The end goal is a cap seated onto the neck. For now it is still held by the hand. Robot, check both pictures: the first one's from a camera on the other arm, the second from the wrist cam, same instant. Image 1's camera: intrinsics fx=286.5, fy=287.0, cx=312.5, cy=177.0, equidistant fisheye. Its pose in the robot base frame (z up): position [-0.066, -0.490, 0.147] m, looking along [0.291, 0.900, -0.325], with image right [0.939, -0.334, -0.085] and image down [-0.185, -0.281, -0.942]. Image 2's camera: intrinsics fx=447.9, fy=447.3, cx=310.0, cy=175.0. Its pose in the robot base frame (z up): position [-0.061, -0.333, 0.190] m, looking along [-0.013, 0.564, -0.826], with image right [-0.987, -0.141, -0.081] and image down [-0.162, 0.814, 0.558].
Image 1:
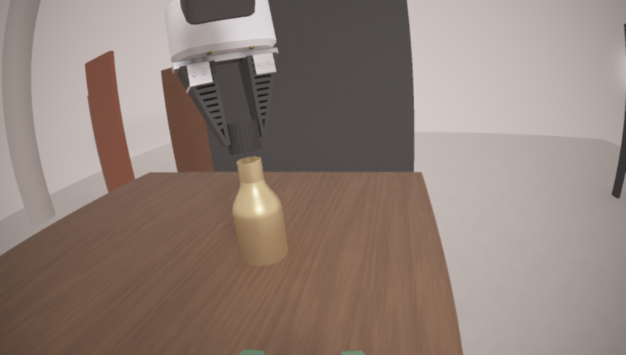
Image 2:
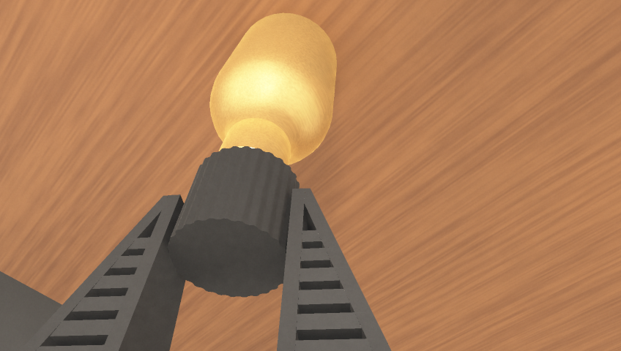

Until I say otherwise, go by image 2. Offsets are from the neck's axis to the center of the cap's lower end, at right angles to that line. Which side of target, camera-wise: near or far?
Near.

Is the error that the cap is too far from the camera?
No

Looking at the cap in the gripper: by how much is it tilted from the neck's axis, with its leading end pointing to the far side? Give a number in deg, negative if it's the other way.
-6

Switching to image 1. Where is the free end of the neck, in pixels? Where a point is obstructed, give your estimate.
[248, 159]

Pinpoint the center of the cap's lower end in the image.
[245, 151]

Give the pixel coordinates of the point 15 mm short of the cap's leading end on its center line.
[242, 132]

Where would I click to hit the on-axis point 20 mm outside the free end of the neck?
[245, 136]

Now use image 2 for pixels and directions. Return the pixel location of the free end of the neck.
[246, 179]

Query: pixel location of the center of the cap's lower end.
[248, 187]

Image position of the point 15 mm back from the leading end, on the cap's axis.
[236, 231]

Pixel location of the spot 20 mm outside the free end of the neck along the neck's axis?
[230, 226]

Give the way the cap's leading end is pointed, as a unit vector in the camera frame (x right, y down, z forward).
[0.07, -0.65, 0.76]

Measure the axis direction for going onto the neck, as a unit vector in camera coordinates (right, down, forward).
[0.08, -0.56, 0.83]

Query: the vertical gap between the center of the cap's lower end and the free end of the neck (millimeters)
8.5

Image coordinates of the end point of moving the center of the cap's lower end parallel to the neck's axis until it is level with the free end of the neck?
[254, 169]

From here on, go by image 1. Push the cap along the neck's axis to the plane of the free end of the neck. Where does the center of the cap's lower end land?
[247, 161]

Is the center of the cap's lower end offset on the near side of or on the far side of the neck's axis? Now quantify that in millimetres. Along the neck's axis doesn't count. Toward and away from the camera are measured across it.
3.7 mm to the near side
